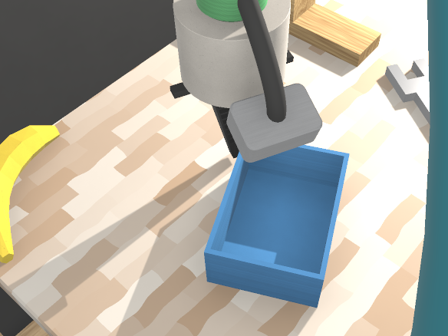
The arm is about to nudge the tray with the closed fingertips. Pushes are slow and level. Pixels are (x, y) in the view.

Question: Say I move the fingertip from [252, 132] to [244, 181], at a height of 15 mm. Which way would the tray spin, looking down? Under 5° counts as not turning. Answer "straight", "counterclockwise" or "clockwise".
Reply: counterclockwise
